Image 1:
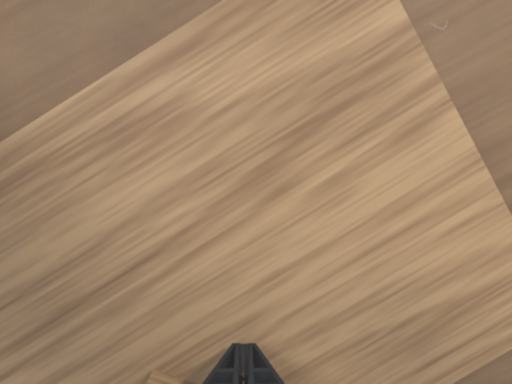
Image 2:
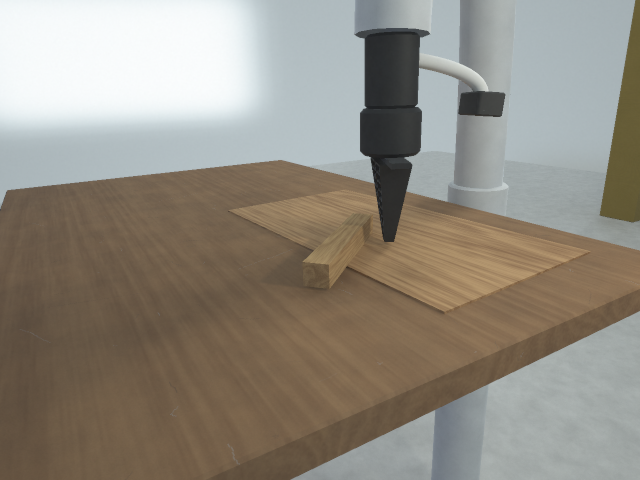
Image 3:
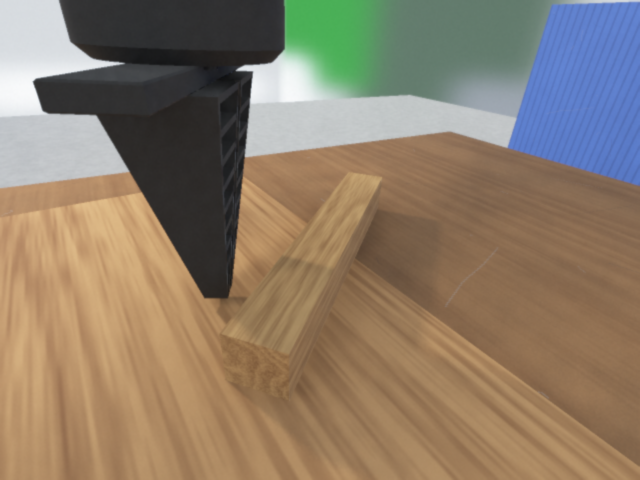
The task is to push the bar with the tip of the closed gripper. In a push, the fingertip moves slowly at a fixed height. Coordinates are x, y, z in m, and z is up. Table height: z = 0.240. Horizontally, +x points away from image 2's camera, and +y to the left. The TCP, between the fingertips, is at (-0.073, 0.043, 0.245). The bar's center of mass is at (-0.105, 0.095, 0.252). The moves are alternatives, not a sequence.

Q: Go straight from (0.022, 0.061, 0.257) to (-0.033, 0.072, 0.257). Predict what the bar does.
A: It slides along with almost no turn.

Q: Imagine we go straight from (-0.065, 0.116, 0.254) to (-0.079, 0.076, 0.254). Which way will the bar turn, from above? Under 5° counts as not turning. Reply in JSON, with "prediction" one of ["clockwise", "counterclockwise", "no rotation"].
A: {"prediction": "clockwise"}

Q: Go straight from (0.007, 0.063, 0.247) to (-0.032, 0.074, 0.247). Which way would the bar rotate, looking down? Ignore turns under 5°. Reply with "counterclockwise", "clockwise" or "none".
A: none
